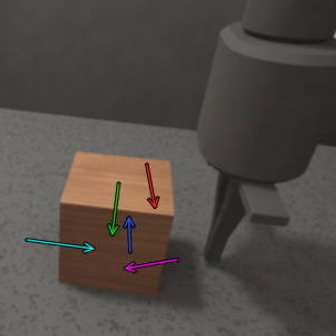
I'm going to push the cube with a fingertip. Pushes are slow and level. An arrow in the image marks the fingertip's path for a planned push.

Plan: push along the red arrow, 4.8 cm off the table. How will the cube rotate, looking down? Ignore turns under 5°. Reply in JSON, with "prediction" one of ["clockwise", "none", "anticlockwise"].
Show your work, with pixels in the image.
The push goes from (146, 164) to (154, 207).
In the image, it goes mostly down.
The center of mass is at (114, 221). Projected to the push's height, it's at (116, 202).
The push's line passes right of the center of mass.
Pushing down, right of the center of mass, turns it clockwise.
Answer: {"prediction": "clockwise"}
